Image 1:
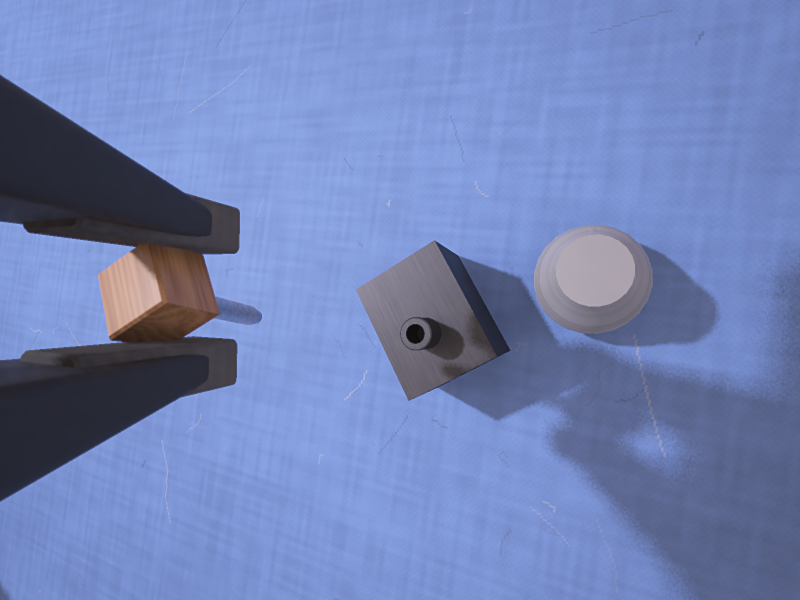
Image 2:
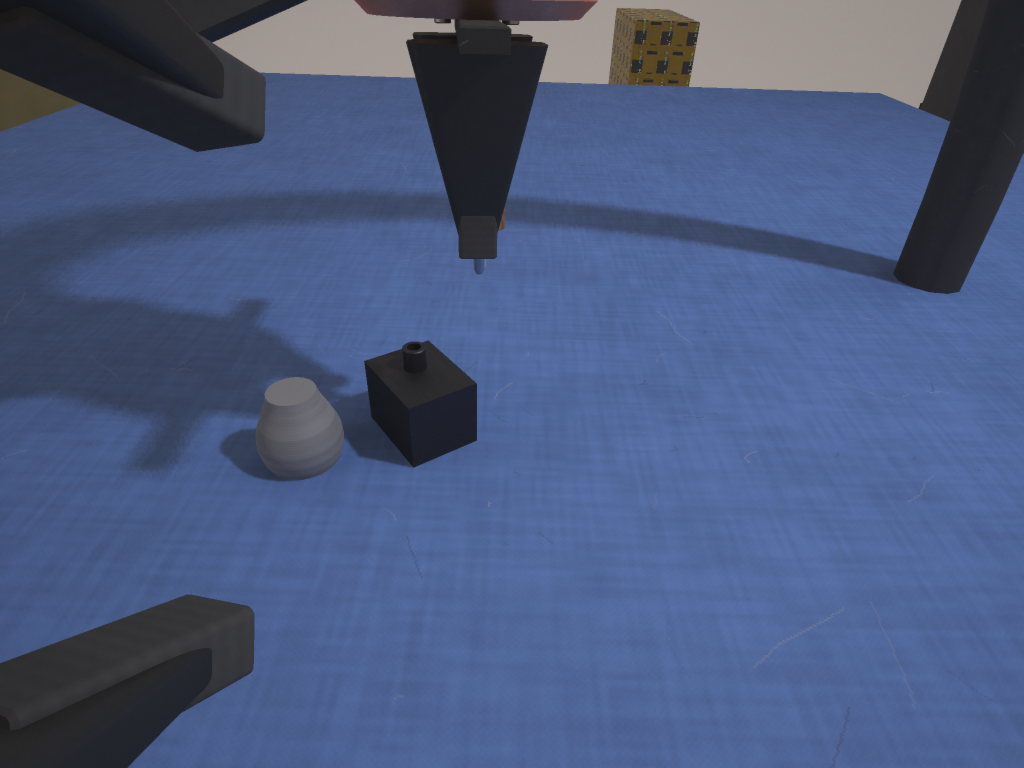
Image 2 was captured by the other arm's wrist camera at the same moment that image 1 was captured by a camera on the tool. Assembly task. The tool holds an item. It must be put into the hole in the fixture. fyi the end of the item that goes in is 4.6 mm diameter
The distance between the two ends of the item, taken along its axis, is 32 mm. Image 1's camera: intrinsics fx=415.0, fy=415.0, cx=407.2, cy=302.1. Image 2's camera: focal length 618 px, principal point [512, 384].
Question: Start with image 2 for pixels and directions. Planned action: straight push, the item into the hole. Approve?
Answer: No. Tilt the item's tail end 8.0° farther from the camera, pivoting on its leading end. Move the item 27.5 mm left and 3.6 mm farther from the camera. Then push it straight in.
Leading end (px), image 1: [257, 317]
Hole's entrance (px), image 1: [415, 333]
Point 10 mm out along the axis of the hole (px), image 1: [402, 334]
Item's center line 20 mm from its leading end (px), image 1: [187, 300]
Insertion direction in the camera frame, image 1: [0.36, 0.05, 0.93]
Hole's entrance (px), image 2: [413, 346]
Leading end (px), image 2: [479, 272]
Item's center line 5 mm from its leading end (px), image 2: [479, 261]
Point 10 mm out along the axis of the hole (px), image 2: [412, 326]
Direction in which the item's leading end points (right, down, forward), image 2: [-0.04, 0.73, 0.68]
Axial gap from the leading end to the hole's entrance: 35.3 mm
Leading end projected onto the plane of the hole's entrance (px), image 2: [479, 349]
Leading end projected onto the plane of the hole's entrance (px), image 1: [334, 319]
